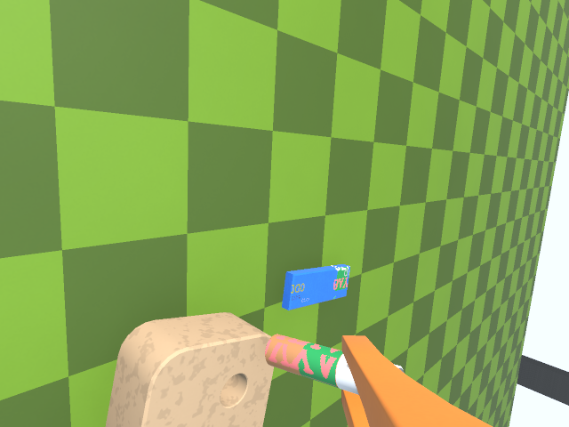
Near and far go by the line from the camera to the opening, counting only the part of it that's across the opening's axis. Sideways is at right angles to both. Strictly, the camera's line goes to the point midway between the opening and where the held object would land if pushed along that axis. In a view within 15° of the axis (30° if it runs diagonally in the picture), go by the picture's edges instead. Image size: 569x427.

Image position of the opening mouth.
[234, 390]
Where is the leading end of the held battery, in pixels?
[273, 349]
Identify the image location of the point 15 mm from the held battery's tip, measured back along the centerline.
[310, 360]
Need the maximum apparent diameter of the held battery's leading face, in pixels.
31 px
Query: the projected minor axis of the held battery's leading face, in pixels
17 px
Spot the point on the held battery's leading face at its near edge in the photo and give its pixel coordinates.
[266, 343]
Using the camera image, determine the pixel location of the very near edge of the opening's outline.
[225, 384]
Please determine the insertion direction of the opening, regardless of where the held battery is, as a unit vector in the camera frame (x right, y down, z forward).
[-0.70, -0.16, 0.70]
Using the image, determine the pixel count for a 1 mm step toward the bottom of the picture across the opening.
3.4
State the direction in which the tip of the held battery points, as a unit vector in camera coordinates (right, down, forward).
[-0.79, 0.00, 0.61]
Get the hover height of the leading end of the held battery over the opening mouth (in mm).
2.7 mm
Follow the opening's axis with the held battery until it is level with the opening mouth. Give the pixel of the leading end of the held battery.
[268, 346]
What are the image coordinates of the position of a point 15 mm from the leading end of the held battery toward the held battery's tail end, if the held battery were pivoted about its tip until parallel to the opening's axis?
[306, 369]
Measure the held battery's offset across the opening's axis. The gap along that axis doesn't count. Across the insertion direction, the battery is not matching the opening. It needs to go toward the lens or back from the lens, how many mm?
Toward the lens, 2.9 mm.
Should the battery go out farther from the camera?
No
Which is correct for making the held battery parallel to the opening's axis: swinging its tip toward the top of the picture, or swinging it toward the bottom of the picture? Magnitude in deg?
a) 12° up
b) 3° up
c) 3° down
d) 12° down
a
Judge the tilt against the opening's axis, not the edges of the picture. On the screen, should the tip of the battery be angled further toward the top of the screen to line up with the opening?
Yes
